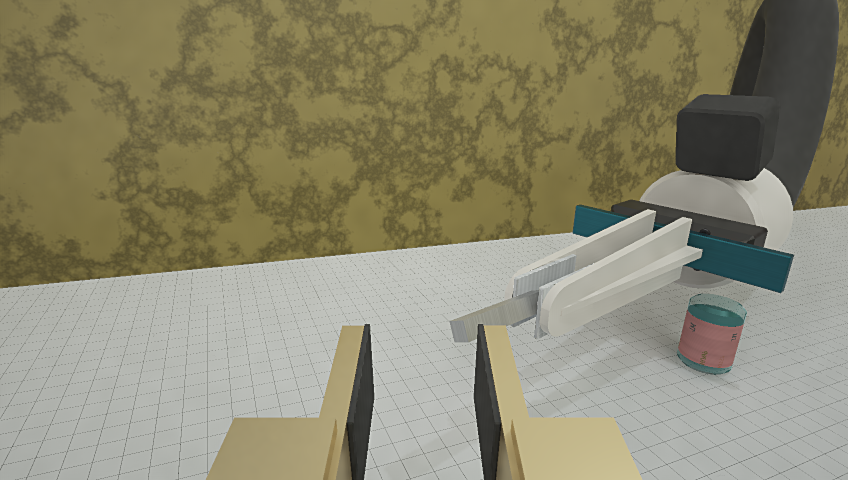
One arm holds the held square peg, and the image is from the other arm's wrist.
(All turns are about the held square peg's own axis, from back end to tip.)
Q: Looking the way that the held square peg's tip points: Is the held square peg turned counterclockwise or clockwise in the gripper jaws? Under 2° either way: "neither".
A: clockwise
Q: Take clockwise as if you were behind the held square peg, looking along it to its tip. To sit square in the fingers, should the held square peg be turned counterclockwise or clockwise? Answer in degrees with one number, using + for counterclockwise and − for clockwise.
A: +25
